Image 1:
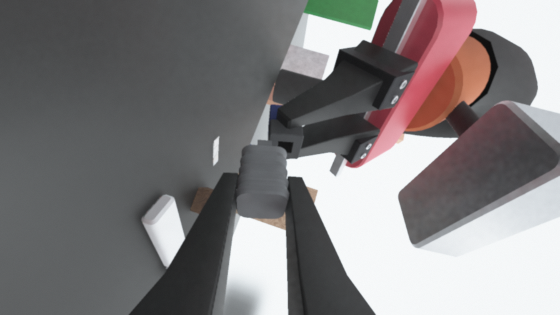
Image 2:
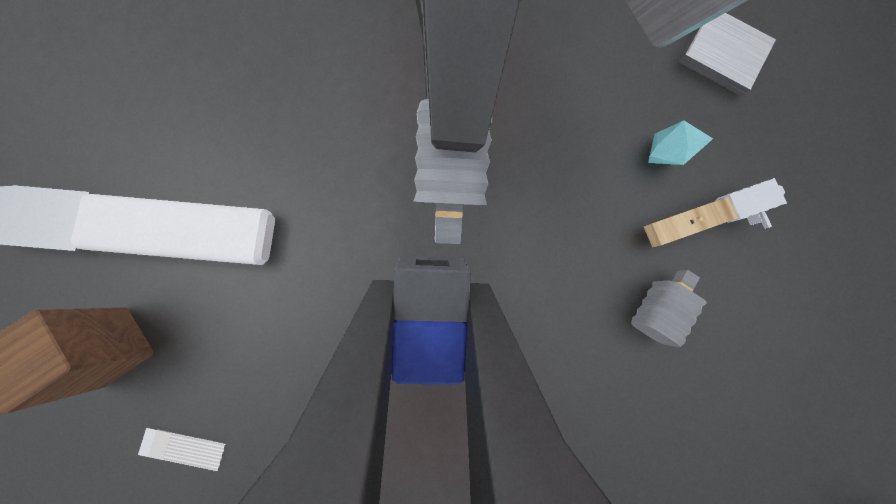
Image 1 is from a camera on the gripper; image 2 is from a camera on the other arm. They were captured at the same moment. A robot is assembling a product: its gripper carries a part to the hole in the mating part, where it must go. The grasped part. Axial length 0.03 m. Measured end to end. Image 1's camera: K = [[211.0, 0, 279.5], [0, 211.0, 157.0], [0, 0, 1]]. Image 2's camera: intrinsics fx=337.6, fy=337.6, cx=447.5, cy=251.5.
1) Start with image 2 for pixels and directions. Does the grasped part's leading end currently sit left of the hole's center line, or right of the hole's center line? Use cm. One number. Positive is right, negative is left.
0.3
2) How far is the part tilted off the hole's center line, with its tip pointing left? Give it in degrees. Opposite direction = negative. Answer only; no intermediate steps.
0.0
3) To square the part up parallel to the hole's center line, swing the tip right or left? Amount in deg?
0.0 deg
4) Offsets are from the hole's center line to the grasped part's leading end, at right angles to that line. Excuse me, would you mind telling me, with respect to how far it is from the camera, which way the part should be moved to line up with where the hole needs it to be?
Nearer the camera
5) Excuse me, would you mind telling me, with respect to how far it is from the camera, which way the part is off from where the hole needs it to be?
Too far from the camera
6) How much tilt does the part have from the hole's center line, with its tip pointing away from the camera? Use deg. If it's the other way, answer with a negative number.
0.0
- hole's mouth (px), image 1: (284, 147)
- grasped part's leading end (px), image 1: (264, 145)
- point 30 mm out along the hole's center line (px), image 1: (288, 206)
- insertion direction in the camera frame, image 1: [-0.02, -0.71, 0.70]
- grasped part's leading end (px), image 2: (447, 242)
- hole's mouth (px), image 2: (432, 262)
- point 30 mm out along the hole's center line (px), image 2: (439, 111)
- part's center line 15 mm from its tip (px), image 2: (450, 177)
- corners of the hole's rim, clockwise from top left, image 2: (417, 258), (447, 260), (449, 266), (416, 264)
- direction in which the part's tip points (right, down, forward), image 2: [-0.05, 0.99, 0.16]
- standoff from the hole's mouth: 0.3 cm
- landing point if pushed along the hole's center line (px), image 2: (446, 255)
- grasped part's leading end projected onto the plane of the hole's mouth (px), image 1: (264, 140)
